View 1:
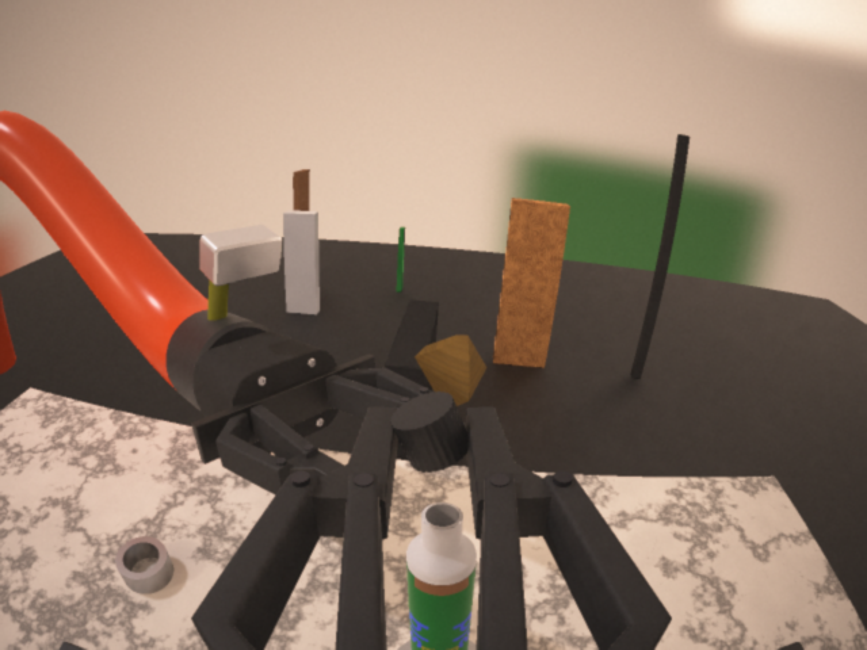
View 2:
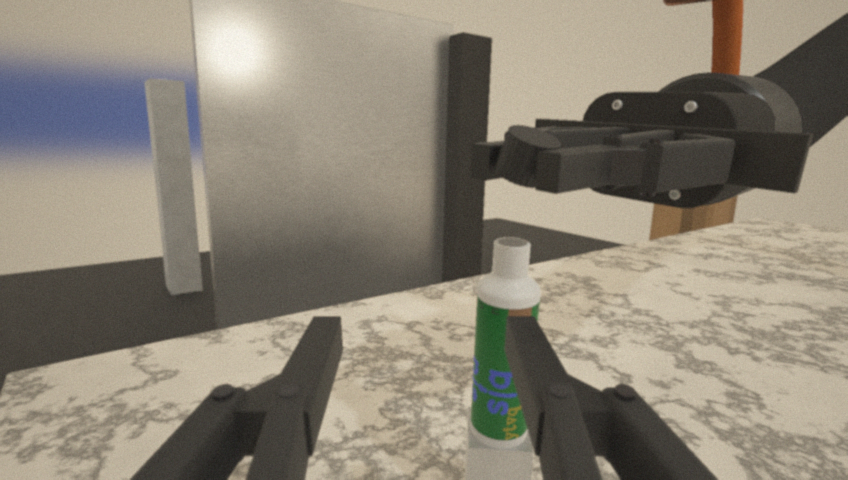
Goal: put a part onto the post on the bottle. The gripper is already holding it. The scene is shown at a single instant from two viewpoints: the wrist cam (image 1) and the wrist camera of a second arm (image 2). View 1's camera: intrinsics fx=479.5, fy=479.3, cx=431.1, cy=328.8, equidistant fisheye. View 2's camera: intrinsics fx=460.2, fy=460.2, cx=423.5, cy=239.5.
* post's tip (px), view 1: (442, 515)
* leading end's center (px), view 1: (440, 451)
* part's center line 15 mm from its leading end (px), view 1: (421, 410)
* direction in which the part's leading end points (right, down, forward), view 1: [0.35, 0.88, 0.31]
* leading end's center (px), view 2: (519, 175)
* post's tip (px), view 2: (512, 242)
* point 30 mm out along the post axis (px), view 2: (518, 163)
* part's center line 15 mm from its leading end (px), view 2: (534, 136)
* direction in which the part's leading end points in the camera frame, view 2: [-0.23, 0.81, 0.54]
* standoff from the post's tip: 26 mm
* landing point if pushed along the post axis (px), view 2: (514, 242)
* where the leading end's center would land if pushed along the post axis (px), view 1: (439, 515)
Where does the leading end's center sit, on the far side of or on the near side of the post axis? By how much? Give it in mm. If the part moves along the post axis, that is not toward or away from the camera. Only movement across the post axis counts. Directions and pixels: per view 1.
0 mm
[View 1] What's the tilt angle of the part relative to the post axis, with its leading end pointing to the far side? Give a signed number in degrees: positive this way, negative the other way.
-0.2
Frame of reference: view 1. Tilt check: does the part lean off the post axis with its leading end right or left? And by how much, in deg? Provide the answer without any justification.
right, 20.6°
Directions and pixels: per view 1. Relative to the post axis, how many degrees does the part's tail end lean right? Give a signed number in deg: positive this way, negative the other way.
-20.6
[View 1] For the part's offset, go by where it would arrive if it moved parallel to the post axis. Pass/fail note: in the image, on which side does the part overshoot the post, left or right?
Left
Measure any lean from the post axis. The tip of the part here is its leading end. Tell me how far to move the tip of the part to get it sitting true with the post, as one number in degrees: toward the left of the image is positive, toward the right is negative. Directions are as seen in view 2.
-15.7°
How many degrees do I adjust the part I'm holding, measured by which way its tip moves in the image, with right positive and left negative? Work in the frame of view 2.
15.7°
